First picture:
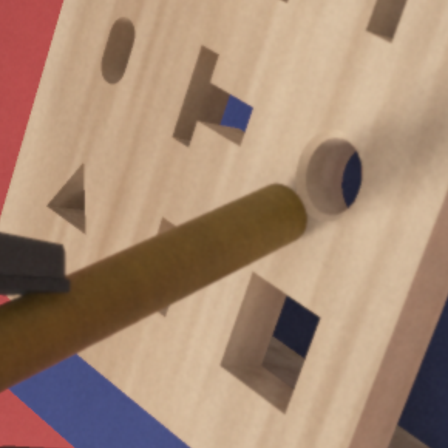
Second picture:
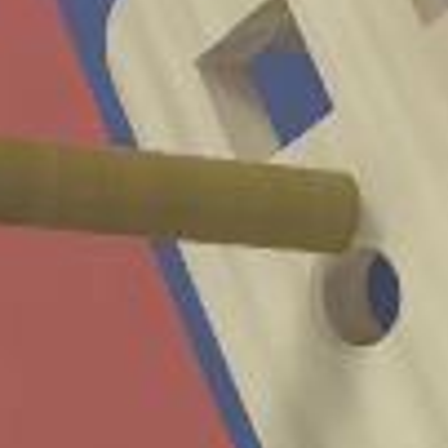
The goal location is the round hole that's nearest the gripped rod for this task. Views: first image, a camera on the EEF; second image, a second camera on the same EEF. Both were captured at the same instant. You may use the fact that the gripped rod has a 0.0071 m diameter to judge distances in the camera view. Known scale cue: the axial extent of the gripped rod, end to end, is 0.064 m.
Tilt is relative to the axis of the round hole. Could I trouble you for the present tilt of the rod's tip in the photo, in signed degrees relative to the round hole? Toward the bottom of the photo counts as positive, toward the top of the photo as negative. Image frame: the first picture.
-20°

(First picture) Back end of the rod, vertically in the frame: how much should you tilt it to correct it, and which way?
20°, up

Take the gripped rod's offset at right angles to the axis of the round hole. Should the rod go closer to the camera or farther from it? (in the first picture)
Closer

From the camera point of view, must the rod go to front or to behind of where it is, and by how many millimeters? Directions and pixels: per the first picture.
To front, 5.2 mm

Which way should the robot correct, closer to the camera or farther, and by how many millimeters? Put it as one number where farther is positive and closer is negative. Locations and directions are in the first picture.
-5.2 mm

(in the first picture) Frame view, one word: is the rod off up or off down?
down

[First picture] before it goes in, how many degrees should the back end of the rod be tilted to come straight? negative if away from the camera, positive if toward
-11°

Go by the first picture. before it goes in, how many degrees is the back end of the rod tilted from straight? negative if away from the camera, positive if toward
+11°
